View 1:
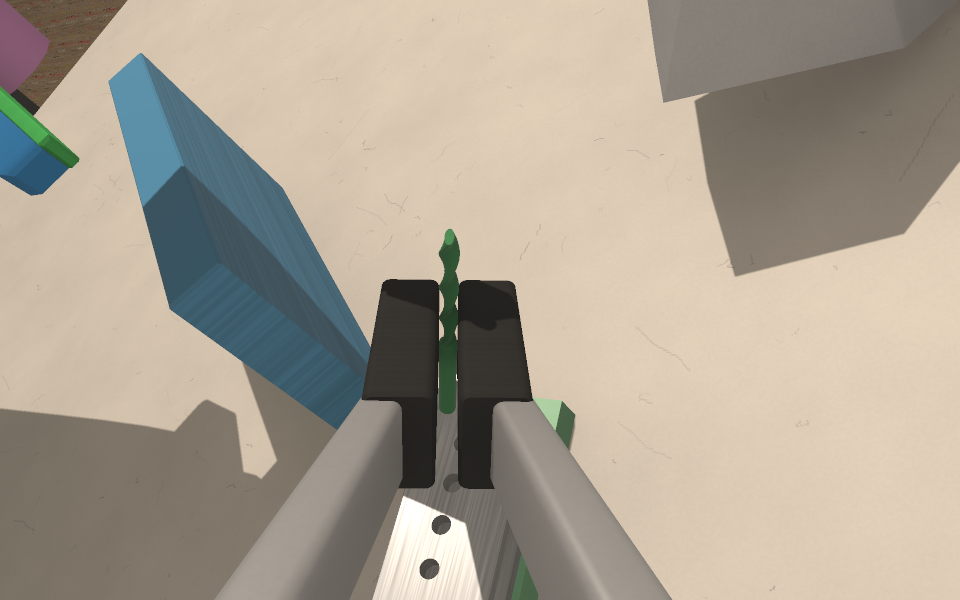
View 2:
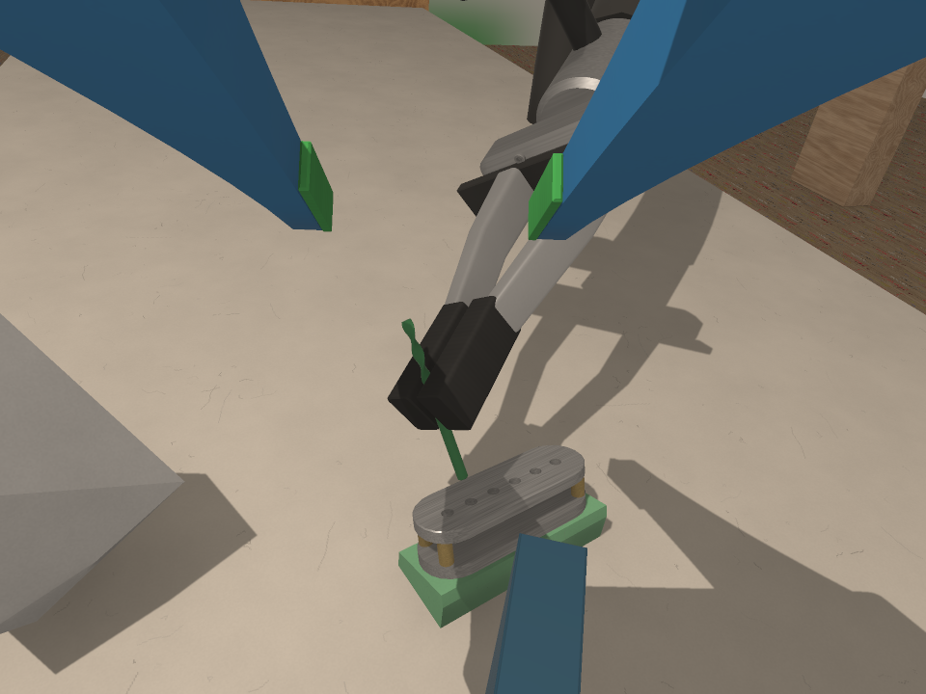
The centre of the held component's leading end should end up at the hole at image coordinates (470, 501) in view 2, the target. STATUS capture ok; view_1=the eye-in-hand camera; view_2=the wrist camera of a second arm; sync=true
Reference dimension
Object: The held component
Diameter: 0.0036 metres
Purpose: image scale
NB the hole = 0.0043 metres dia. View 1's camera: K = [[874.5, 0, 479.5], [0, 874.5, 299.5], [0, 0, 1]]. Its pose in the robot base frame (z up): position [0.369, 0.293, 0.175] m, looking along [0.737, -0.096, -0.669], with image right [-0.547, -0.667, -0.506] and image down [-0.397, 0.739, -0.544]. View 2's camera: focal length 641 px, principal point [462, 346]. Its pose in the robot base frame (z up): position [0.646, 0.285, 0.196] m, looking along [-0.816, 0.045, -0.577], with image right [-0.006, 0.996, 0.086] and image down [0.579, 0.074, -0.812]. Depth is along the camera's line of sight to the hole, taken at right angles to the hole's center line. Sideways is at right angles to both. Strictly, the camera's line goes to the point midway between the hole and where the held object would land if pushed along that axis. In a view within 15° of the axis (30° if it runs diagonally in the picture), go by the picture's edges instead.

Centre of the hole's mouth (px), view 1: [463, 443]
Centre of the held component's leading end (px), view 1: [447, 407]
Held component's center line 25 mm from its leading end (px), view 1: [448, 340]
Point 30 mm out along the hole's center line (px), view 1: [426, 379]
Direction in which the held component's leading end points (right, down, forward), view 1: [-0.04, 0.61, 0.79]
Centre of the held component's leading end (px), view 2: [463, 478]
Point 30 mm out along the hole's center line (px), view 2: [462, 421]
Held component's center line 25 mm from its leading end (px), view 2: [437, 408]
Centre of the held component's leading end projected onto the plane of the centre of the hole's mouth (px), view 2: [466, 507]
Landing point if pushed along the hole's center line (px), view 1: [460, 430]

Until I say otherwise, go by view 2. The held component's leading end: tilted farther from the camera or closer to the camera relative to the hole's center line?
Closer

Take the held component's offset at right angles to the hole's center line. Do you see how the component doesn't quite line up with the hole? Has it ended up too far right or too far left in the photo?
It's ended up too far left.

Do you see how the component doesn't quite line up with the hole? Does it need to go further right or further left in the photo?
It needs to go further right.

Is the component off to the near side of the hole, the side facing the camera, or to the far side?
near

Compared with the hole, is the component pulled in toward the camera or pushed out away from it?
Pulled in

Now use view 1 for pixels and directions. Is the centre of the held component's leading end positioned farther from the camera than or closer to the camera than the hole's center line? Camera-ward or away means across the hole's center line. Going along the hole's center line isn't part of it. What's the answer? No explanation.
Farther

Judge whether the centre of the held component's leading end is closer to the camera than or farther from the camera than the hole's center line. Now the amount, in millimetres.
3.3 mm farther
